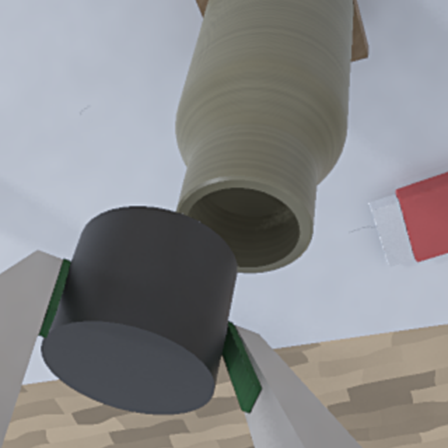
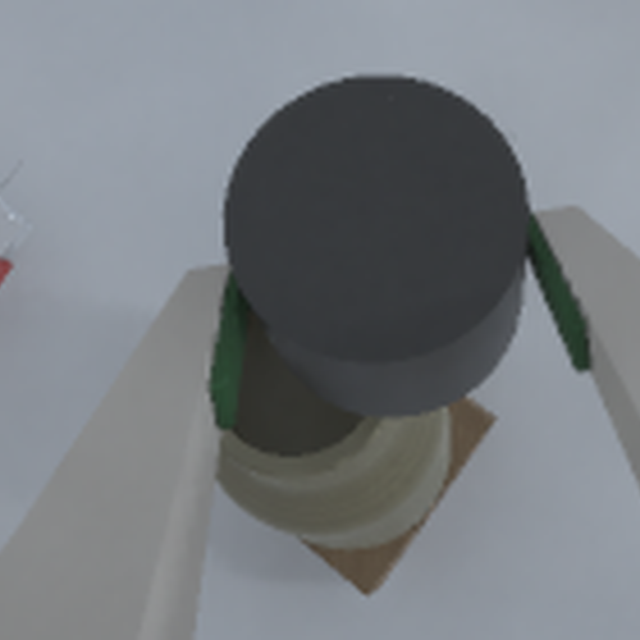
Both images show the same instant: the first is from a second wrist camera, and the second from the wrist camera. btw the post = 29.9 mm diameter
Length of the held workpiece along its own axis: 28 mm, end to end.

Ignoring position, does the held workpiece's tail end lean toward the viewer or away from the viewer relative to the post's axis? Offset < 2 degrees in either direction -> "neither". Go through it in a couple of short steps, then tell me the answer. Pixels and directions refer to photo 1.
If it were straight, the held workpiece would be seen about 49° from end-on
It's seen about 54° from end-on
Its tail end leans 54 - 49 = 5° away from the viewer, so its leading end points toward the viewer
Answer: Away
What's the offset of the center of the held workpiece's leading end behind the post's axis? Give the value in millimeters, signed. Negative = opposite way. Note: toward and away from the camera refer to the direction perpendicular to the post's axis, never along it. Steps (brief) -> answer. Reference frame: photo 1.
Photo 1: leading end at [157, 259], post at [241, 229]
Photo 2: leading end at [391, 286], post at [292, 364]
Let g be the gap along the axis, d the offset away from photo 1's camera, and s the offset to the right in photo 1
s ≈ -16.3 mm
In photo 1 it looks 9.0 mm out along the axis: 0.72 g + 0.7 d + 0.05 s = 9.0
In photo 2 it looks 0.3 mm out along the axis: 0.22 g + 0.95 d + 0.25 s = 0.3
Solving: g = 11.8 mm, d = 1.9 mm
Answer: 1.9
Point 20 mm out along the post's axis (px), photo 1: [229, 300]
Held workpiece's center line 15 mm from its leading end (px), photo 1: [141, 317]
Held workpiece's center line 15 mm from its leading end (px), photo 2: [382, 248]
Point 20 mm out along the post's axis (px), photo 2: [271, 336]
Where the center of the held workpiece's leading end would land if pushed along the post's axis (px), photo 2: [395, 306]
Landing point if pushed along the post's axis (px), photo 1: [167, 220]
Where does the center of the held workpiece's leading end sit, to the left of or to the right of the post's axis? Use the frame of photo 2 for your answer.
Right
